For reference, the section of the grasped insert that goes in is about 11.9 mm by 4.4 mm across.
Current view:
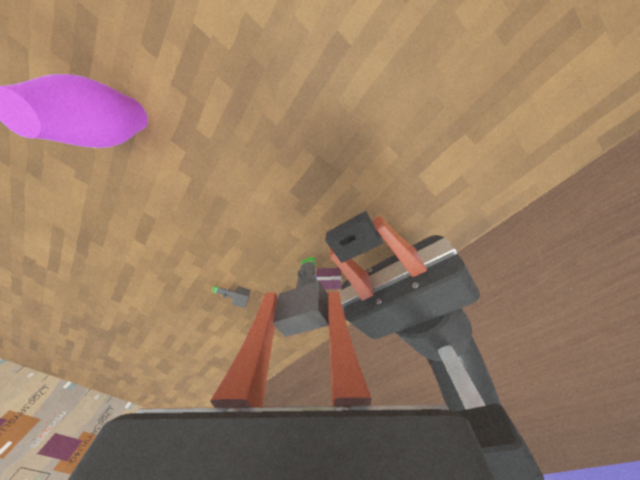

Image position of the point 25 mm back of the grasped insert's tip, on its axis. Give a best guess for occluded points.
(305, 284)

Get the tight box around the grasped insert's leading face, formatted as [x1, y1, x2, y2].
[301, 256, 315, 264]

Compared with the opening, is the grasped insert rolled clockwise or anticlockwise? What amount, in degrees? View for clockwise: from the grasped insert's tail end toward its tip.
8.4° clockwise

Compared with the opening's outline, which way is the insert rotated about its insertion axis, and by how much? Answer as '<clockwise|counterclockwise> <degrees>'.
clockwise 8.4

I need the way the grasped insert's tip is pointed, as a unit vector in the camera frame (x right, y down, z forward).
[0.03, -0.55, 0.83]

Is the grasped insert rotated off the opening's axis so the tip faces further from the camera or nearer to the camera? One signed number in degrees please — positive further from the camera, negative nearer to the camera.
-4.8

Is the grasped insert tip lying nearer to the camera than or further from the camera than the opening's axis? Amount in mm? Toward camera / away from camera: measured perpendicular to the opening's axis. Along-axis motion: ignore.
20.0 mm further

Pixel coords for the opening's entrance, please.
(347, 240)

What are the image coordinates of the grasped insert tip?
(308, 260)

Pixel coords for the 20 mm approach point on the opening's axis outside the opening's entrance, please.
(348, 255)

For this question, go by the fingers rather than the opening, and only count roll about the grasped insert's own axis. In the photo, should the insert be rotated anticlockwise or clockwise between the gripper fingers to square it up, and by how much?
It should be rotated 24.9° clockwise between the fingers.

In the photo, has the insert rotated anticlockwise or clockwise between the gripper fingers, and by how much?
It has rotated 24.9° anticlockwise between the fingers.

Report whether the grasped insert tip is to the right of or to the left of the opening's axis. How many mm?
27.1 mm left

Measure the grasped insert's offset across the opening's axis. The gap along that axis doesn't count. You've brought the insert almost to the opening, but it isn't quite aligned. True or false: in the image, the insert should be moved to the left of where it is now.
False

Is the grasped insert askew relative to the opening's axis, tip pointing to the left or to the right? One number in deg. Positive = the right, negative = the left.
-3.9

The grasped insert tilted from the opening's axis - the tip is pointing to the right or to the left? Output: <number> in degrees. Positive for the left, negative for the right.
3.9

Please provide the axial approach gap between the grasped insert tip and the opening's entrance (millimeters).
2.1

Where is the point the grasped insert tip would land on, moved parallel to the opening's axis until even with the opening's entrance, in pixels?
(308, 258)
